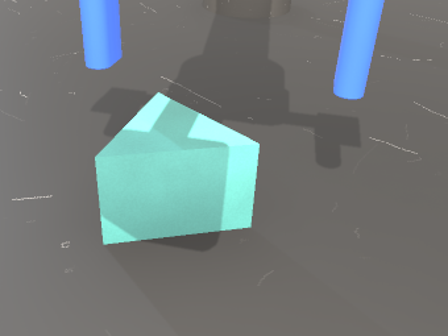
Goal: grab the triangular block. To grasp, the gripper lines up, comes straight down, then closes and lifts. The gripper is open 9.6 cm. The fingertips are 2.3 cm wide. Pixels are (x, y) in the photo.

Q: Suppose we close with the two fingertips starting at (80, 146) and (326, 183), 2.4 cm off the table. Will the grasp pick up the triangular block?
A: Yes.
